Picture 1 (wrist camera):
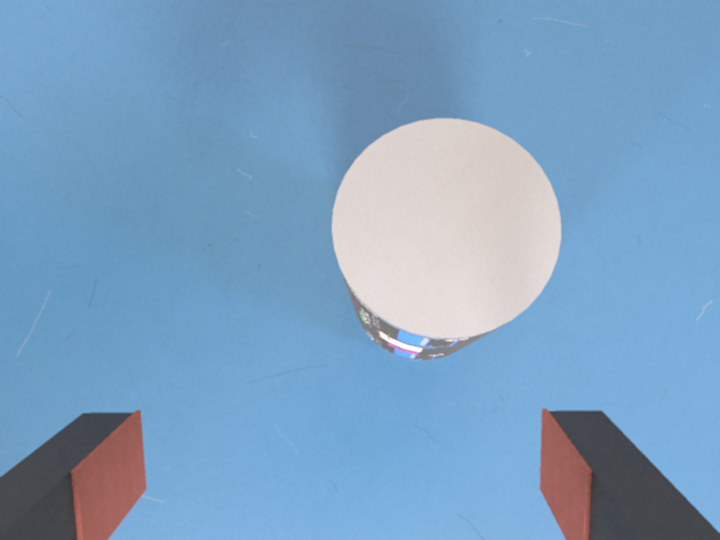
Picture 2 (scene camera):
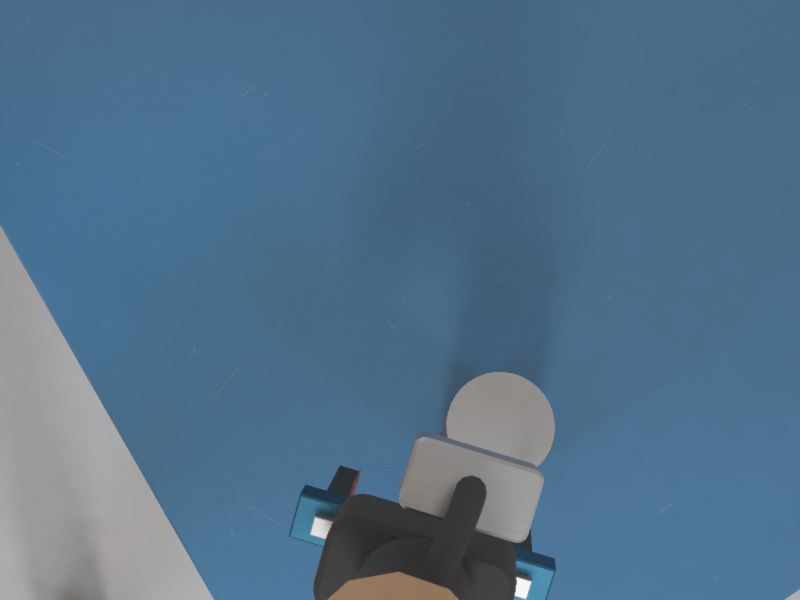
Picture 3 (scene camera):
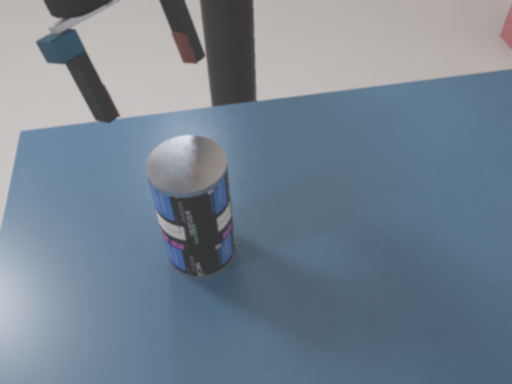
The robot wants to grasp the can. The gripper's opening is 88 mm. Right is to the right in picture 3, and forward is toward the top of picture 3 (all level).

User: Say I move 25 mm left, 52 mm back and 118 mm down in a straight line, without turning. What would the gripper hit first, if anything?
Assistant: Nothing
